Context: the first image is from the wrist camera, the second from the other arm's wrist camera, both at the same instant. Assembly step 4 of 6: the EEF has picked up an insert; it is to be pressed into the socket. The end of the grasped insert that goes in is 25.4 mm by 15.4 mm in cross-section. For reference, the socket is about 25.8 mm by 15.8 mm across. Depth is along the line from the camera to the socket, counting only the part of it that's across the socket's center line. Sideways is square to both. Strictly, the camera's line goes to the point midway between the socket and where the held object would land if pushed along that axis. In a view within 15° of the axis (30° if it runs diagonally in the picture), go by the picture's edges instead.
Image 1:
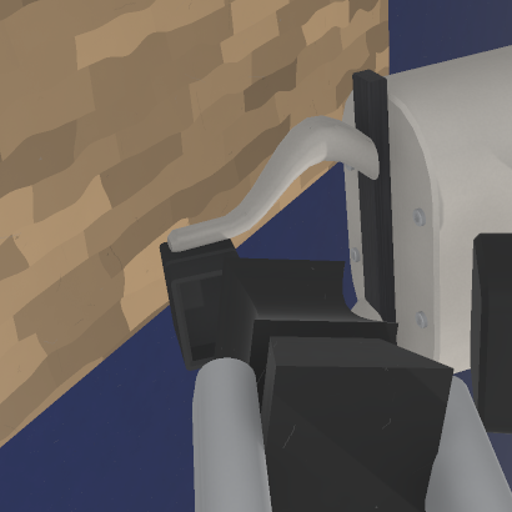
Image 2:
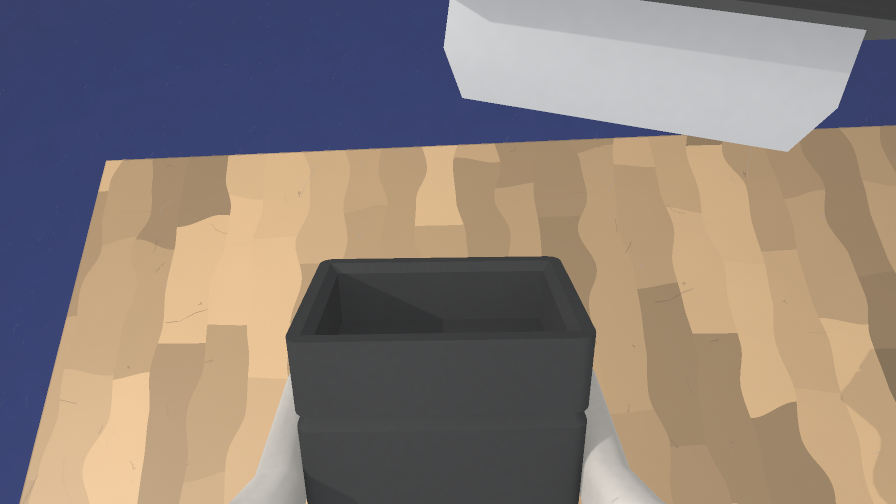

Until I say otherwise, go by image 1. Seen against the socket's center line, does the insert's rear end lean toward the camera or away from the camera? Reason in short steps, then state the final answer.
Leading end at (270, 308)
50 mm back along its center line: (326, 410)
If it were straight, that would be at (334, 438)
The difference has a component of 27.7 px toward the camera
At about 3.86 px/mm, that's 27.7 / 3.86 = 7.2 mm
Its rear end leans asin(7.2 / 50) = 8° that way, so its leading end points away from the camera
Answer: Toward
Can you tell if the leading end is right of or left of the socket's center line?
Right
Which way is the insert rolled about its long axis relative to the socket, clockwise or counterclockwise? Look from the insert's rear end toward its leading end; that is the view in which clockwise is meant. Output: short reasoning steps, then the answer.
Across its leading end, its midline runs from (244, 308) to (296, 309)
Matched to the socket, that would run from (244, 314) to (296, 303)
So it's rolled about 14° clockwise
Answer: Clockwise
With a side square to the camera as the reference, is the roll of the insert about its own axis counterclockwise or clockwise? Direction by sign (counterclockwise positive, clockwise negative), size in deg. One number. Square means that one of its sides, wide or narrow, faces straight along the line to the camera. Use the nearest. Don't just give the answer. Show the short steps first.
Across its leading end, its midline runs from (244, 308) to (296, 309)
Square to the camera, that would run from (246, 321) to (294, 295)
So it's rolled about 32° clockwise
Answer: -32
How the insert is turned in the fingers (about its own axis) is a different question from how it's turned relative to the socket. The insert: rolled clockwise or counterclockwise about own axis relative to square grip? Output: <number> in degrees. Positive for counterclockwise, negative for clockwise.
+1
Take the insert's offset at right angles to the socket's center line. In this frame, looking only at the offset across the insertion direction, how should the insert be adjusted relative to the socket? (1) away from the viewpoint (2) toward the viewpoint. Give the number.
1
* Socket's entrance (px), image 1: (214, 319)
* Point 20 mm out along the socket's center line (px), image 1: (229, 360)
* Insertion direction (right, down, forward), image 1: [-0.15, -0.45, 0.88]
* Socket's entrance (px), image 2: (441, 292)
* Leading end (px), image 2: (613, 114)
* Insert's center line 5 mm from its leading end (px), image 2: (629, 48)
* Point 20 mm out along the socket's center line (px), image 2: (438, 112)
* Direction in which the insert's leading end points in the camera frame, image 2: [-0.14, 0.92, 0.36]
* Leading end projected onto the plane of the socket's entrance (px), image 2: (590, 346)
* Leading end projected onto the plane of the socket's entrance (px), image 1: (250, 267)
